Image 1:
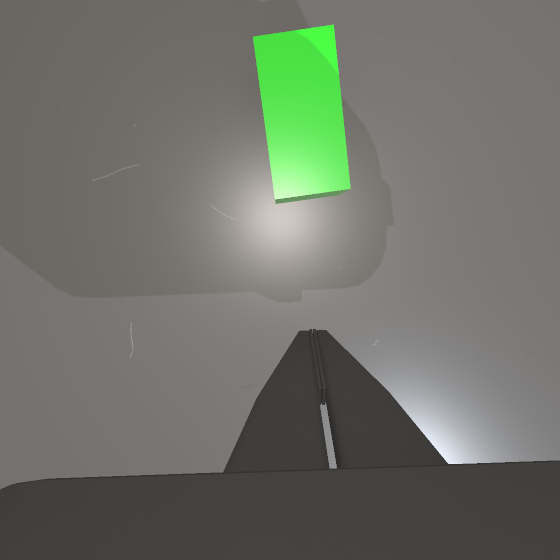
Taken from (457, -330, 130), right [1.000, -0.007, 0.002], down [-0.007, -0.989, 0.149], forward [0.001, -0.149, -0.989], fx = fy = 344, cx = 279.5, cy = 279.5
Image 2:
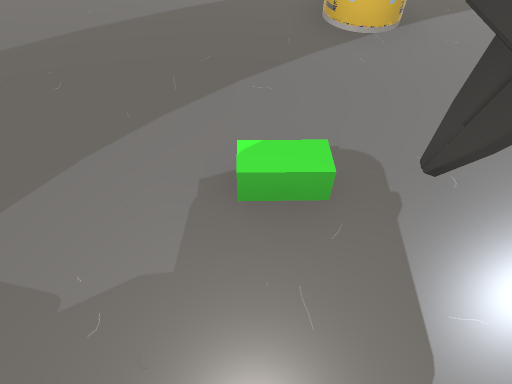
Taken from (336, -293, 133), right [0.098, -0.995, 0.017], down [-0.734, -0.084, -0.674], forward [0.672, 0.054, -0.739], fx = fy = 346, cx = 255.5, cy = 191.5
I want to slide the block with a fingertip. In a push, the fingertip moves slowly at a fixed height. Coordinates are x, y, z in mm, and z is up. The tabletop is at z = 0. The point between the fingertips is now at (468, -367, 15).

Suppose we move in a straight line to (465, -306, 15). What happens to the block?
It slides along with almost no turn.

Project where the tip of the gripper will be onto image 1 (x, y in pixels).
(302, 153)

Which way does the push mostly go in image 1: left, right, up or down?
up
